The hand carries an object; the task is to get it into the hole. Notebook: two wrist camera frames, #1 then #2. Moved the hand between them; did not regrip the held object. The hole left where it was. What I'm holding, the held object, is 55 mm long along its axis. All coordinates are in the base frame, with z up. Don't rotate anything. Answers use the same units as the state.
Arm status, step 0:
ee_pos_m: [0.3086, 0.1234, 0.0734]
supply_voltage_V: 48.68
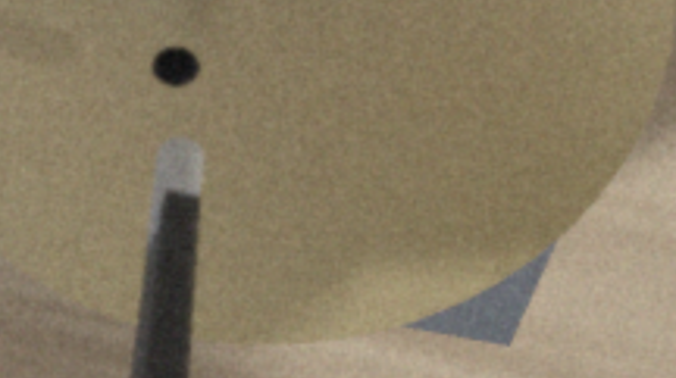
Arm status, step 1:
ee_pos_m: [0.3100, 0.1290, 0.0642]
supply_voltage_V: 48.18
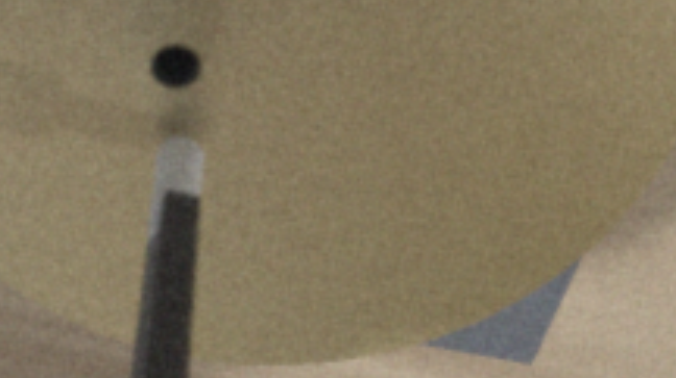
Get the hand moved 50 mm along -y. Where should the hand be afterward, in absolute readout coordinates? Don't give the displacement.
[0.3100, 0.0790, 0.0642]
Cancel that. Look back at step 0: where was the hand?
[0.3086, 0.1234, 0.0734]
